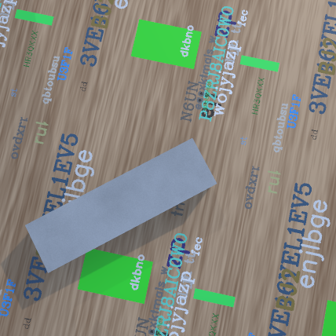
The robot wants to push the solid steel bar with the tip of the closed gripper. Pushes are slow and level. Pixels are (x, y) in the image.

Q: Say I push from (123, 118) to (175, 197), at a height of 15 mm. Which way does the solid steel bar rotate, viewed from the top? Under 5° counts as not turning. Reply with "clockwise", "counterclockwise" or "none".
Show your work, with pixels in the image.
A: In the image, it goes mostly down.
The center of mass is at (123, 203).
The push's line passes right of the center of mass.
Pushing down, right of the center of mass, turns it clockwise.
Answer: clockwise
